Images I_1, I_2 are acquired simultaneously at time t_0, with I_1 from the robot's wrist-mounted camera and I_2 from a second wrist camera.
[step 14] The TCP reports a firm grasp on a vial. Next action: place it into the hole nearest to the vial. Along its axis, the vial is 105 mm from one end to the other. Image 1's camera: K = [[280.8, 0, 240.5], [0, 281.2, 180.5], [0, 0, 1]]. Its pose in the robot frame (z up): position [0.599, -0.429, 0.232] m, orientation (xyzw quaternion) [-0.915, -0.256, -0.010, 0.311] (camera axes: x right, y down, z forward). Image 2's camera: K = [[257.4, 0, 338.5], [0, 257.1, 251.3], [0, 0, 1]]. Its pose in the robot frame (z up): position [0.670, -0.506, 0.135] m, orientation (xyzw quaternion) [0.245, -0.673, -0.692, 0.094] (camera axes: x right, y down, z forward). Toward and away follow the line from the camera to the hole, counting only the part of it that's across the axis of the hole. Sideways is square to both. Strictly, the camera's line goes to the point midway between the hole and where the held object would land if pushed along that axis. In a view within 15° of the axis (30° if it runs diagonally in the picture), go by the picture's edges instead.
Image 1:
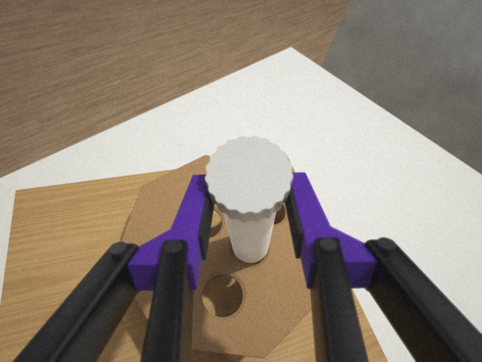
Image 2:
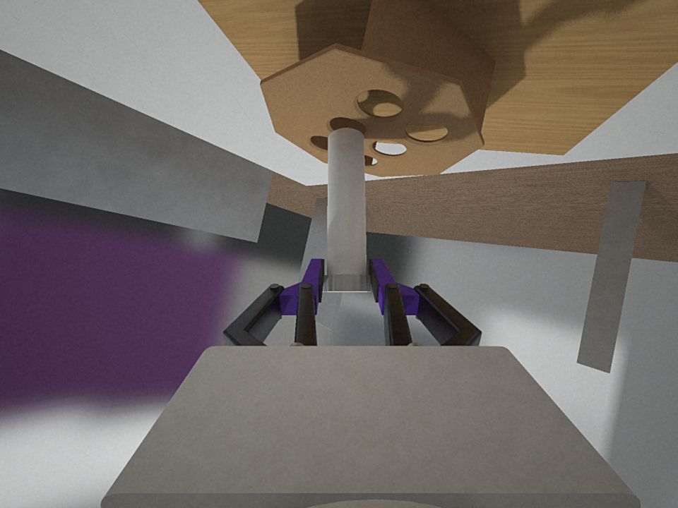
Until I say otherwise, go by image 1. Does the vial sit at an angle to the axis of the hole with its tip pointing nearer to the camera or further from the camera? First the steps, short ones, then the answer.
Tip at (250, 244)
50 mm back along its center line: (249, 221)
If it were straight, that would be at (269, 209)
The difference has a component of 18.1 px nearer to the camera
At about 1.6 px/mm, that's 18.1 / 1.6 = 11.3 mm
Its tail end leans asin(11.3 / 50) = 13° that way, so its tip points further from the camera
Final answer: further
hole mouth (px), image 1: (248, 246)
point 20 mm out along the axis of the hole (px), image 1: (255, 235)
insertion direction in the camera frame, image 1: [-0.18, 0.56, 0.81]
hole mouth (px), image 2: (347, 129)
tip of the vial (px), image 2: (346, 138)
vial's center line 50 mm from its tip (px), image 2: (346, 207)
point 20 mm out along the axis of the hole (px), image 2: (341, 157)
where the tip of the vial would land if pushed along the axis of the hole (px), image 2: (348, 129)
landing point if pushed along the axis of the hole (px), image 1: (248, 247)
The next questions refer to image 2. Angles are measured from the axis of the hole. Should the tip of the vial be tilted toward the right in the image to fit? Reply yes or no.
yes
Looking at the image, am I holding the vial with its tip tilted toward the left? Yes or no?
Yes
